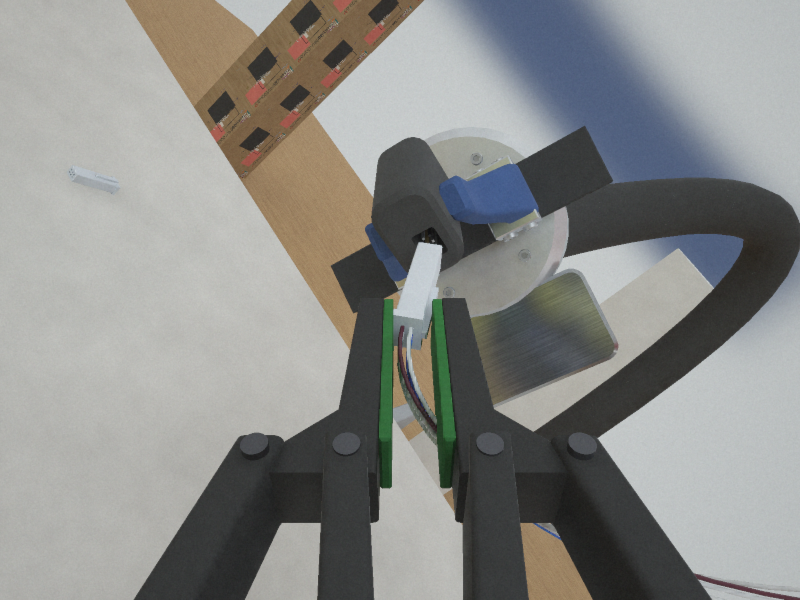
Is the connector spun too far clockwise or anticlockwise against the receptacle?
clockwise
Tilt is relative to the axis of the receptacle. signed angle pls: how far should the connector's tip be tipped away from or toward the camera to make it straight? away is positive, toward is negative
+5.6°
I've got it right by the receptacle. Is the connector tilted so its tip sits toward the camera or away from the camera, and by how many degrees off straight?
Tip toward the camera, 5.6°
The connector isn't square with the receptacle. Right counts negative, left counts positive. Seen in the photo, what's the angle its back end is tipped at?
12.3°
